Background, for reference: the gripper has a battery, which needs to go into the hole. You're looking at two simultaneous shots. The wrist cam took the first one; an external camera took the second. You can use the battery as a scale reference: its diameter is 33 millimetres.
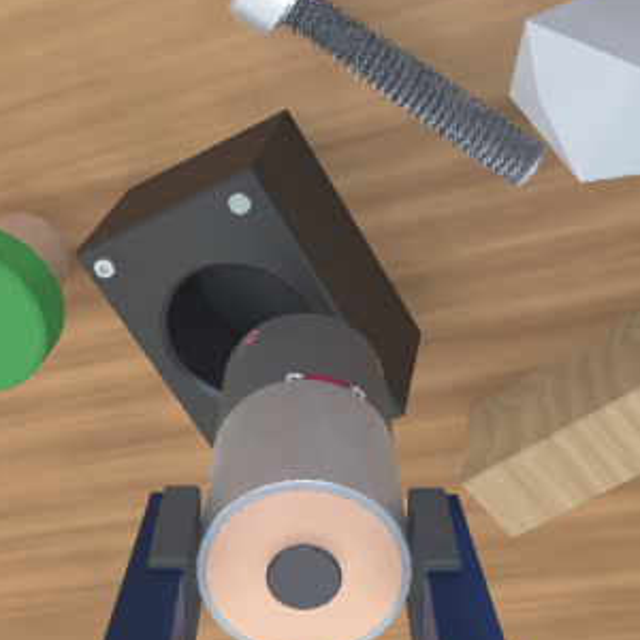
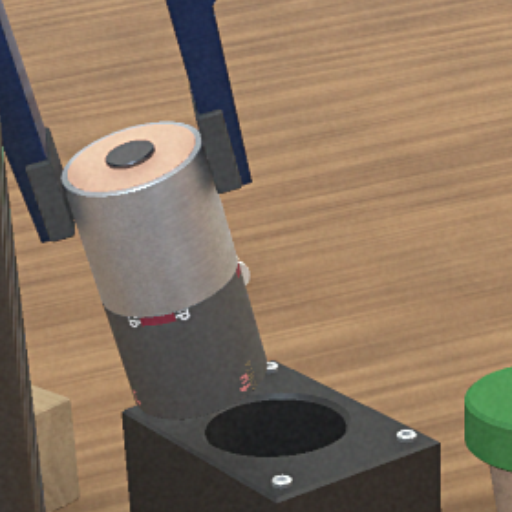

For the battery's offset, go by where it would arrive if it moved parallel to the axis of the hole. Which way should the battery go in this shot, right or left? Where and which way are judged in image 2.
It should go right.

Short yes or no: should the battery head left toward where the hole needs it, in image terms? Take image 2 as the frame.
No

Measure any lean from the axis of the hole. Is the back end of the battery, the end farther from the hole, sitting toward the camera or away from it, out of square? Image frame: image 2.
Toward the camera

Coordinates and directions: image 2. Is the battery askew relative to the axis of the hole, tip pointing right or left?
Right

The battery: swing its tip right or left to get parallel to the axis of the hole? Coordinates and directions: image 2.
Left

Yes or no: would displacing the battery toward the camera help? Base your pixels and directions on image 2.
Yes

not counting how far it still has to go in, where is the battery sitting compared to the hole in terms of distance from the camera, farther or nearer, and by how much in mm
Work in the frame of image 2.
farther, 1.2 mm
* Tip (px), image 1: [304, 385]
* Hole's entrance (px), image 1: [239, 336]
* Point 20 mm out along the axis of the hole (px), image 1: [213, 389]
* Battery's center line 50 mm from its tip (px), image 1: [304, 531]
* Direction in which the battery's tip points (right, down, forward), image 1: [0.00, -0.36, 0.93]
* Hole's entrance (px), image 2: [275, 423]
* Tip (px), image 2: [200, 380]
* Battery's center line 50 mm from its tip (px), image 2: [144, 199]
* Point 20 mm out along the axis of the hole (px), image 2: [271, 347]
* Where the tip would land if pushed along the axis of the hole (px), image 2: [203, 426]
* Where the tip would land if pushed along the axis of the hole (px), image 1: [315, 353]
